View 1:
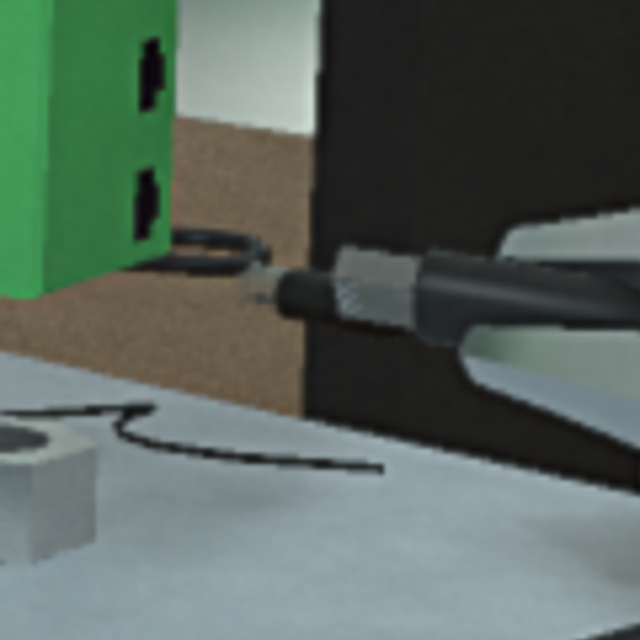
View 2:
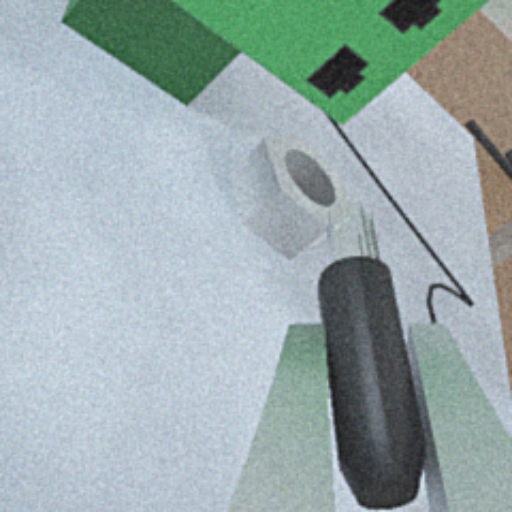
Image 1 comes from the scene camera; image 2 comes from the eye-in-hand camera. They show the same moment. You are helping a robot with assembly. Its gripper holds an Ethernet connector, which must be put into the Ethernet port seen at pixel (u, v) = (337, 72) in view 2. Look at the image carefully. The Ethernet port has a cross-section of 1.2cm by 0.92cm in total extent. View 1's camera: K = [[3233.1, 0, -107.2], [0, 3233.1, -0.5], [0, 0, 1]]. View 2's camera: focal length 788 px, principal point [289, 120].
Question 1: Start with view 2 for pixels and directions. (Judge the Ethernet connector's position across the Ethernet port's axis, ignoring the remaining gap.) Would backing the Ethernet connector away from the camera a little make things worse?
Yes
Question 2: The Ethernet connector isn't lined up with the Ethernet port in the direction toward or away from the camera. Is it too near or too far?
Too far
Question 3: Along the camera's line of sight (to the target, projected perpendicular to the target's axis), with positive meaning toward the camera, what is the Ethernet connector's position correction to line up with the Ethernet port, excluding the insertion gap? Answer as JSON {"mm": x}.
{"mm": 13.6}
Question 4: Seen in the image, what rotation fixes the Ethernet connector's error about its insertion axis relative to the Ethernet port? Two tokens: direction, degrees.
clockwise 42
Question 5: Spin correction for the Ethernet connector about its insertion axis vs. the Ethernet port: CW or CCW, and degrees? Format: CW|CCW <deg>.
CW 42
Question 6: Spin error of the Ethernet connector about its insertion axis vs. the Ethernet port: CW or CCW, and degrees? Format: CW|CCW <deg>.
CCW 42
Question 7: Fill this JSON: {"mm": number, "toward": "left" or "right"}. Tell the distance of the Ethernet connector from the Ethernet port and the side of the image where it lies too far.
{"mm": 3.0, "toward": "left"}
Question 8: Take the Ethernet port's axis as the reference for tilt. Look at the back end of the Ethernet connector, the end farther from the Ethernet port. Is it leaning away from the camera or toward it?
Away
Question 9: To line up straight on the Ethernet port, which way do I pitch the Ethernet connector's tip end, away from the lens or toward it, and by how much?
Away from the lens, 6°
